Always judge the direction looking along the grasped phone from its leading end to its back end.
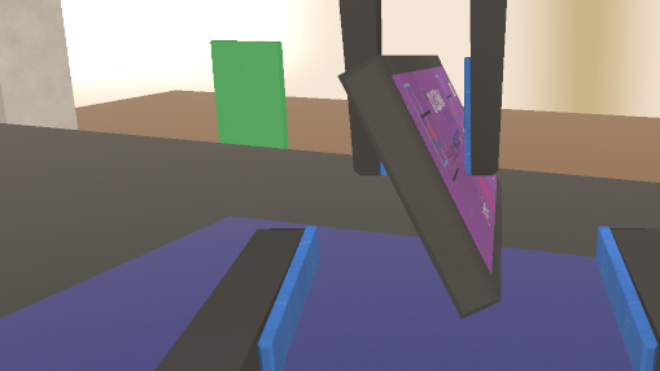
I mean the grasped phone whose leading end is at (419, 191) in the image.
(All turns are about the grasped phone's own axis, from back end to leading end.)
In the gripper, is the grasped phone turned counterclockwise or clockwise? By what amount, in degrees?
26 degrees counterclockwise
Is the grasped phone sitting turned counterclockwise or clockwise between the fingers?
counterclockwise
